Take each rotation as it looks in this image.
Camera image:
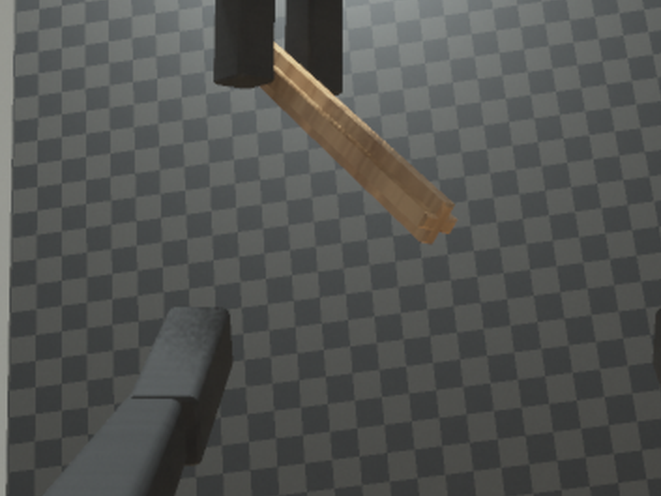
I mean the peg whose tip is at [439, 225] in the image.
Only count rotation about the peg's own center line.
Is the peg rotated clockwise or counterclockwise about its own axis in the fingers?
clockwise
